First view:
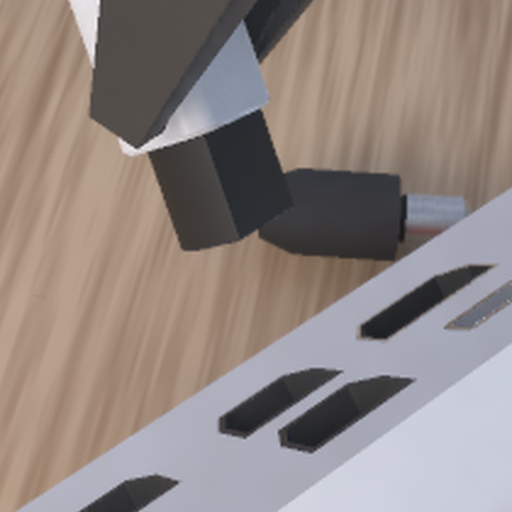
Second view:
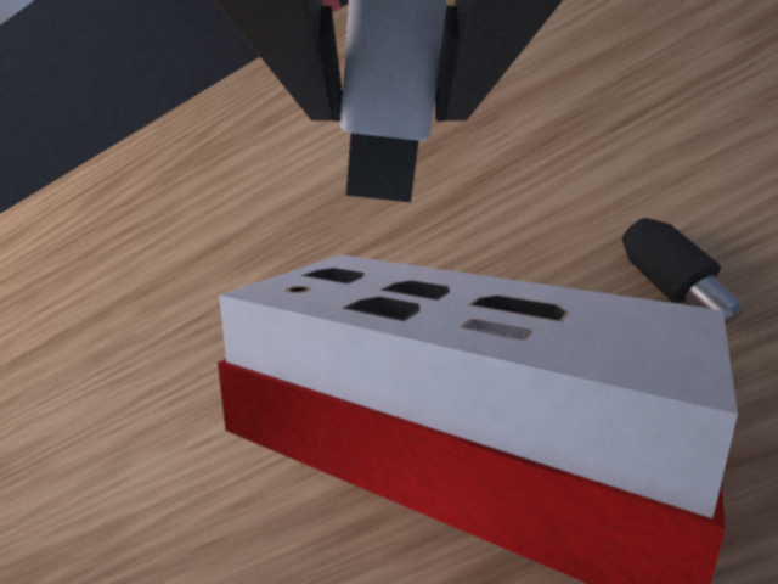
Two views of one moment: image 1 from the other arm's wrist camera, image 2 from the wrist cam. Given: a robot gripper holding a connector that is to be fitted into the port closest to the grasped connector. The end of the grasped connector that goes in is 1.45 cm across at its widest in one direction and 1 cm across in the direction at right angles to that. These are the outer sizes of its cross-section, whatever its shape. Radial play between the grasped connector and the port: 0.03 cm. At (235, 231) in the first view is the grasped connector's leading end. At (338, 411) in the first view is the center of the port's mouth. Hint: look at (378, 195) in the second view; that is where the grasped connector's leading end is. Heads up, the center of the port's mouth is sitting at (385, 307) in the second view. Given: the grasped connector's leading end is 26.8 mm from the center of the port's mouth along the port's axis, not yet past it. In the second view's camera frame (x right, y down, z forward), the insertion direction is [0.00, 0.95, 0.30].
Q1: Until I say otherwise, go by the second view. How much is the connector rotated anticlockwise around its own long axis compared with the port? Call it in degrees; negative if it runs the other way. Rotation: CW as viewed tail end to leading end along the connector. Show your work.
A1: Across its leading end, its midline runs from (347, 191) to (410, 198)
Matched to the port, that would run from (353, 189) to (406, 201)
So it's rolled about 31° anticlockwise
=> +31

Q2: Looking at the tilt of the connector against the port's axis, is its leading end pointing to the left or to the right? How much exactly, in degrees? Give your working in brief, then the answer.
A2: Leading end at (378, 195)
30 mm back along its center line: (393, 51)
If it were straight, that would be at (378, 51)
The difference has a component of 15.4 px to the right
At about 4.77 px/mm, that's 15.4 / 4.77 = 3.2 mm
Its tail end leans asin(3.2 / 30) = 6° that way, so its leading end points to the left
=> Left, 6°

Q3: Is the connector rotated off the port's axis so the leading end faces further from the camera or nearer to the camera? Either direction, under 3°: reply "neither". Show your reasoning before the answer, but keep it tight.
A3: If it were straight, the connector would be seen about 84° from end-on
It's seen about 79° from end-on
Its tail end leans 84 - 79 = 5° nearer to the camera, so its leading end points further from the camera
=> Further

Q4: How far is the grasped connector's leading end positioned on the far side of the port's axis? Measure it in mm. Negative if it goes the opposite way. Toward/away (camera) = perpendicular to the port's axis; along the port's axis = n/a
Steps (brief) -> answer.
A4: The second view: leading end at (378, 195), port at (385, 307)
The first view: leading end at (235, 231), port at (338, 411)
Let g be the gap along the axis, d the offset away from the second view's camera, and s the offset to the right in the second view
s ≈ -1.5 mm
In the second view it looks 25.7 mm out along the axis: 0.94 g + 0.33 d = 25.7
In the first view it looks -1.8 mm across the axis (right is positive): -0.84 d + 0.54 s = -1.8
Solving: g = 26.9 mm, d = 1.2 mm
=> +1.2
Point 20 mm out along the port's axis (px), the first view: (271, 272)
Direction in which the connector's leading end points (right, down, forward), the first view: [0.33, 0.94, 0.10]
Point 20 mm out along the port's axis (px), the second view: (385, 225)
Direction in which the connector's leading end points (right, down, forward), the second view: [-0.11, 0.92, 0.37]
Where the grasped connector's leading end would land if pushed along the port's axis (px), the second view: (379, 305)
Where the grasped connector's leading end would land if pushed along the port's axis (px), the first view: (326, 418)

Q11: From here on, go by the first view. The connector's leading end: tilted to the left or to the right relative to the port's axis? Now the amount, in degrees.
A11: Left, 7°

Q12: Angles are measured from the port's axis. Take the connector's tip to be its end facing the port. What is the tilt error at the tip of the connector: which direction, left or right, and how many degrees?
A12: Left, 7°
